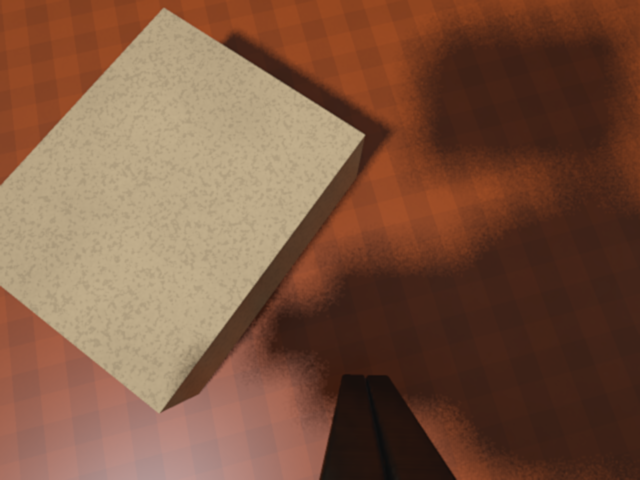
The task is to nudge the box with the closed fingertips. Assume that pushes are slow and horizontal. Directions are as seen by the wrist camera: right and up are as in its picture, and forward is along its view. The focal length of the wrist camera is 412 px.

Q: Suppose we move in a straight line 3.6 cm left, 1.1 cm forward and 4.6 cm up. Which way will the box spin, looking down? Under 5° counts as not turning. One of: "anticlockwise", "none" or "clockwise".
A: anticlockwise

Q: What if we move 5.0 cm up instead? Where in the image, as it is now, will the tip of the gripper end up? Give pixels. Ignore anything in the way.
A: (364, 182)
